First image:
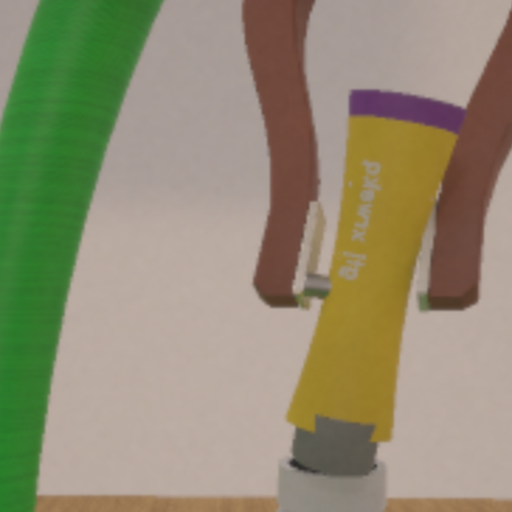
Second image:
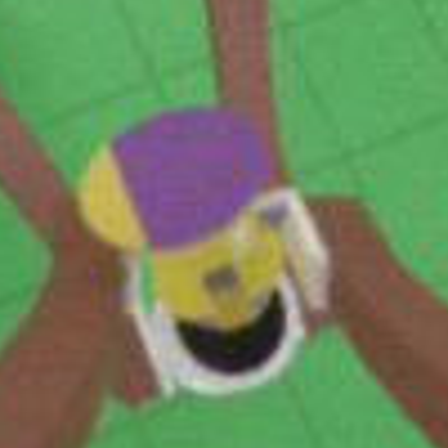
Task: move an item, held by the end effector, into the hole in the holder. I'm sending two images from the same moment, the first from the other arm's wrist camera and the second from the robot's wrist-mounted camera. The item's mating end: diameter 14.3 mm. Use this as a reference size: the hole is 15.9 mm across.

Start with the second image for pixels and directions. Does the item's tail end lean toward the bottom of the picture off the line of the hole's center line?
no
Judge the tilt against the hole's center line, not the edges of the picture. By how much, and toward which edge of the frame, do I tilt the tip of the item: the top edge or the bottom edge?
3° toward the top edge
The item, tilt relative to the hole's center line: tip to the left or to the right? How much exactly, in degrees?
right, 11 degrees
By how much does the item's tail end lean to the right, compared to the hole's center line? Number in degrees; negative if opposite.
-11
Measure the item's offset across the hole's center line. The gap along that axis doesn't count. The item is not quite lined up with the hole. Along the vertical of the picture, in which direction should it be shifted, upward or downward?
Downward
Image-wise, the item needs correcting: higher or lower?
Lower
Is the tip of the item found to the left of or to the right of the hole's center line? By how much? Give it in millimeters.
left, 1.1 mm
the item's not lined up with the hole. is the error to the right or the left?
to the left
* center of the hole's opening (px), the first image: (332, 463)
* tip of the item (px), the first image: (331, 462)
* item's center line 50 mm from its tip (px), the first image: (393, 167)
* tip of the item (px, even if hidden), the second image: (222, 275)
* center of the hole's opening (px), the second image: (230, 315)
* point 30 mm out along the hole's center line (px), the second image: (262, 294)
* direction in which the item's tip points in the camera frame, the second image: [0.18, 0.40, 0.90]
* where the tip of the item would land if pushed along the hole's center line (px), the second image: (221, 276)
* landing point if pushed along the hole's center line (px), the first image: (330, 470)
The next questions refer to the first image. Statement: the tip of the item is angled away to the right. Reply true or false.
false
